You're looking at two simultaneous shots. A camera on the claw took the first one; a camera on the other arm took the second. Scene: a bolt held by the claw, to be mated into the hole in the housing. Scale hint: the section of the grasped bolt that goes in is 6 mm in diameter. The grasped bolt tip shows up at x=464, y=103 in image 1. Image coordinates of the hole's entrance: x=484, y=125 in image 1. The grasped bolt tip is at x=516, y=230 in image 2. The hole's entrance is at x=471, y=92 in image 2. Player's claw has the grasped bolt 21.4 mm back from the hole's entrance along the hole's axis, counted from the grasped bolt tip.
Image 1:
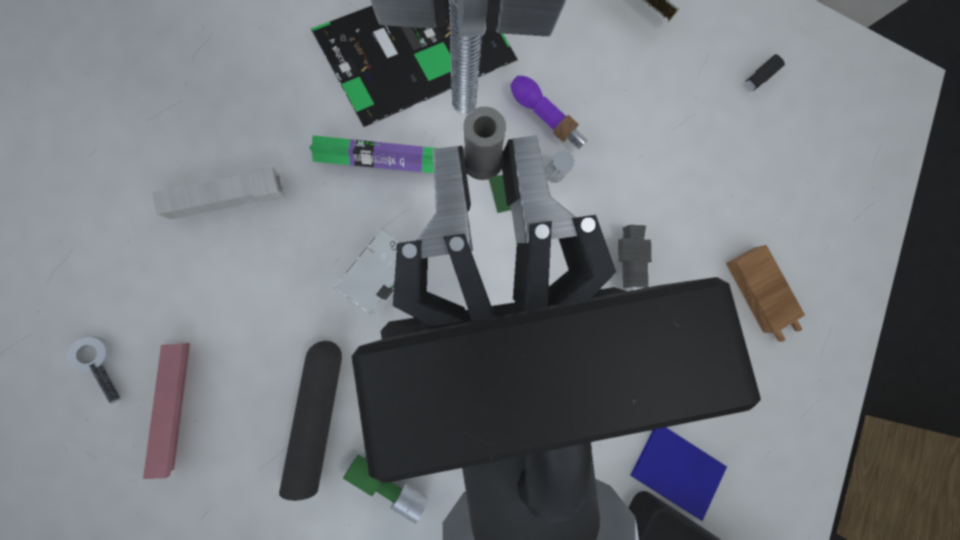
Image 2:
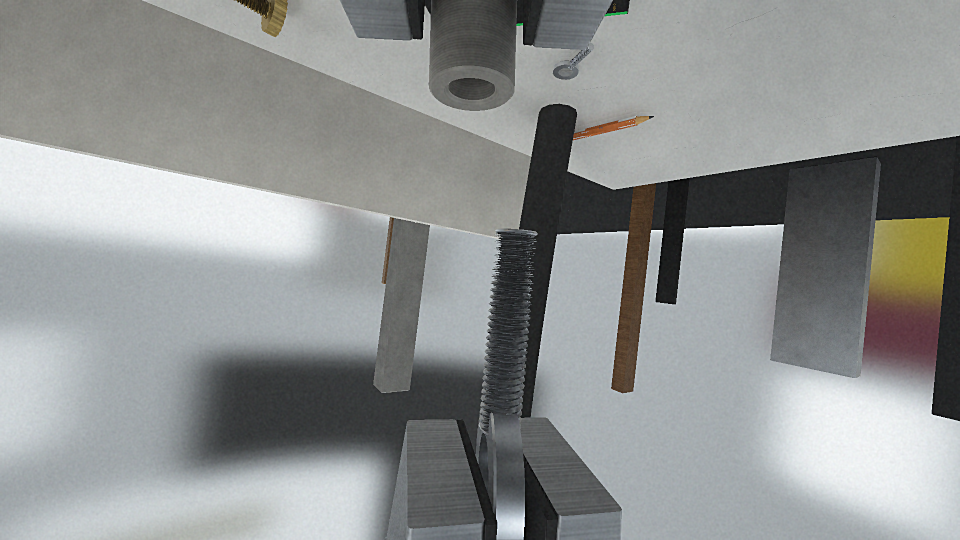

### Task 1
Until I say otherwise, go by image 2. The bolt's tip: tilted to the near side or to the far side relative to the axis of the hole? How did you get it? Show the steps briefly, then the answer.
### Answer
Tip at x=516, y=230
30 mm back along its center line: x=498, y=442
If it were straight, that would be at x=509, y=448
The difference has a component of 4.8 px to the far side
At about 3.62 px/mm, that's 4.8 / 3.62 = 1.3 mm
Its rear end leans asin(1.3 / 30) = 2° that way, so its tip points to the near side
Answer: near side
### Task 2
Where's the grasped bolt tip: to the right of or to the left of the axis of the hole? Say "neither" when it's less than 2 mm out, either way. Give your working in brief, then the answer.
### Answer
Tip at x=516, y=230, hole at x=471, y=92
Gap along the axis ≈ 21.4 mm
Pushed straight in, it lands at x=521, y=74
Its miss has a component of 48.6 px right
Scale that way ≈ 6.92 px/mm
Offset = 48.6 / 6.92 = 7.0 mm
Answer: right
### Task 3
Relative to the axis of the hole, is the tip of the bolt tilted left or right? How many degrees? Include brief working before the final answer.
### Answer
Tip at x=516, y=230
30 mm back along its center line: x=498, y=442
If it were straight, that would be at x=509, y=448
The difference has a component of 11.5 px left
At about 7.18 px/mm, that's 11.5 / 7.18 = 1.6 mm
Its rear end leans asin(1.6 / 30) = 3° that way, so its tip points right
Answer: 3 deg right
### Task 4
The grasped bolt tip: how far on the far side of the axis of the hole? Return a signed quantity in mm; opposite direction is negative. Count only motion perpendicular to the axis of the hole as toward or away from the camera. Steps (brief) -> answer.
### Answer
Image 2: tip at x=516, y=230, hole at x=471, y=92
Image 1: tip at x=464, y=103, hole at x=484, y=125
Let g be the gap along the axis, d the offset away from image 2's camera, and s the offset to the right in image 2
s ≈ 7.0 mm
In image 2 it looks 16.6 mm out along the axis: 0.89 g + 0.45 d - 0.03 s = 16.6
In image 1 it looks 4.5 mm out along the axis: 0.49 g + 0.84 d - 0.24 s = 4.5
Solving: g = 21.5 mm, d = -5.2 mm
Answer: -5.2
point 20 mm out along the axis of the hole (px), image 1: x=487, y=82
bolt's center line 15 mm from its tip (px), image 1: x=465, y=55
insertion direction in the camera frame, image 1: [-0.02, 0.12, 0.99]
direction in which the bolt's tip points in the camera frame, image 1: [-0.06, 0.18, 0.98]
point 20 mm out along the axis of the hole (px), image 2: x=467, y=224
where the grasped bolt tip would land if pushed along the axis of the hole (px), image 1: x=465, y=145
